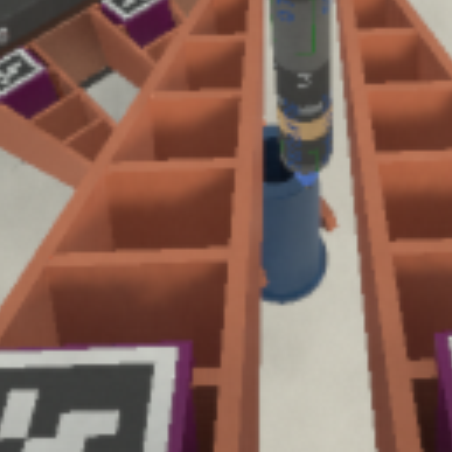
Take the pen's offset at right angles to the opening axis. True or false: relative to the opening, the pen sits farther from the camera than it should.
False
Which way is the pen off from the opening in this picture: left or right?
right
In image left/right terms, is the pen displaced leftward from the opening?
No
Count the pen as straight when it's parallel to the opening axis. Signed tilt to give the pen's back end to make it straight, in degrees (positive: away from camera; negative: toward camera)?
+4°
